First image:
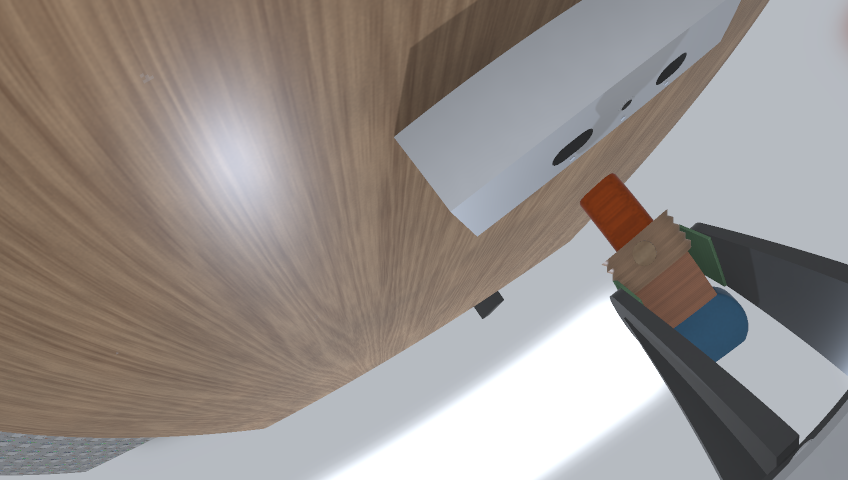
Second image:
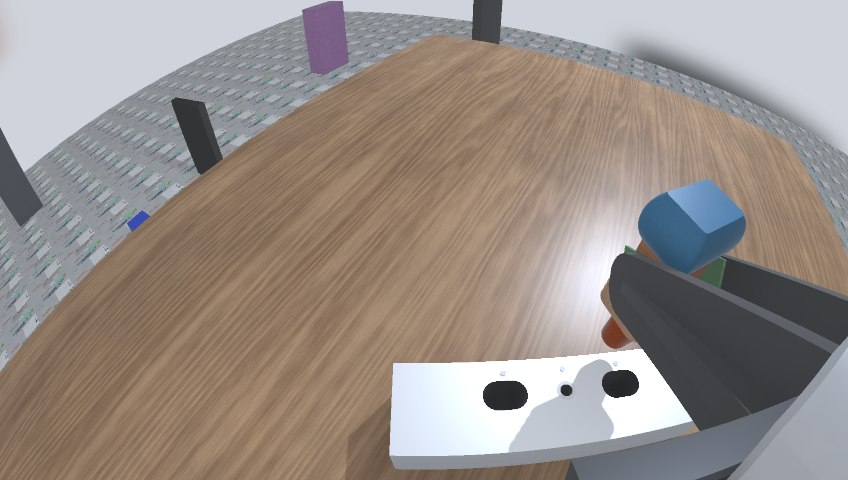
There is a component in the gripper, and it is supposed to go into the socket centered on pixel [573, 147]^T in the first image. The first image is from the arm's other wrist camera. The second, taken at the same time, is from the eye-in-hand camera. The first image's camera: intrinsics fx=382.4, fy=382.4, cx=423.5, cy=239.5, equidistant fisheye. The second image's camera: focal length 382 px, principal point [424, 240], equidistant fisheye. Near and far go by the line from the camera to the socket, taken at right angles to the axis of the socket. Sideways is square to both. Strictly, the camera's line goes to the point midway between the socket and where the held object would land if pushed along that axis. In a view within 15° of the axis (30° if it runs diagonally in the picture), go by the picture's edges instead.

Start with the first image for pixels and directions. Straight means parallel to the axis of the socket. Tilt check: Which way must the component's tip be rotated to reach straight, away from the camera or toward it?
The tip must be rotated 2° toward the camera.
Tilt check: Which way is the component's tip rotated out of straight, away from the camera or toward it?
The tip is rotated 2° away from the camera.
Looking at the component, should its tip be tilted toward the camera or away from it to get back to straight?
toward
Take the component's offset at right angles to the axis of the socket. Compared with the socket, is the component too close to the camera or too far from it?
Too far
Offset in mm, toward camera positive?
-14 mm
